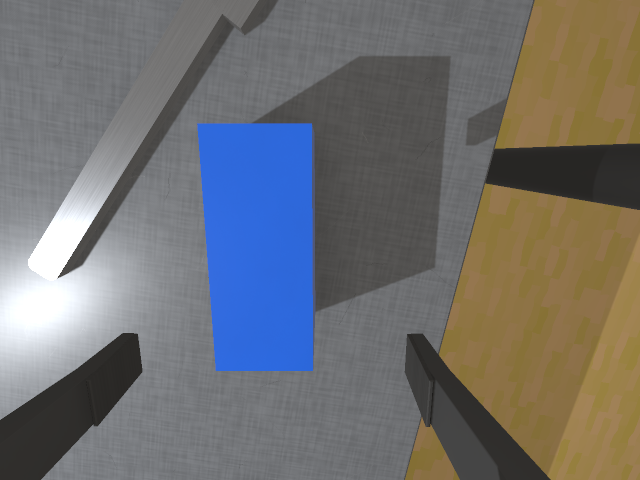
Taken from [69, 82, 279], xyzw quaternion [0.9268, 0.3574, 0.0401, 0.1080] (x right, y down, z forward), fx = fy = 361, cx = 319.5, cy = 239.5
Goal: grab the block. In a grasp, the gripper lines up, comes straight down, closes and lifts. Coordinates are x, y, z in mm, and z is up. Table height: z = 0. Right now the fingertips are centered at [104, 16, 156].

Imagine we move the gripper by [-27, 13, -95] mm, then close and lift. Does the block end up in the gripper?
Yes

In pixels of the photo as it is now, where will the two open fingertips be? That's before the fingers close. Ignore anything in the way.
[192, 229] and [354, 229]

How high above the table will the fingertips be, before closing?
61 mm

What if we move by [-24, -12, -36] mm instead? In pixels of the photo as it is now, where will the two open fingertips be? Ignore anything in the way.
[120, 297] and [333, 297]

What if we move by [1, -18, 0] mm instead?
[116, 385] and [374, 386]

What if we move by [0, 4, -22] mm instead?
[170, 320] and [399, 320]
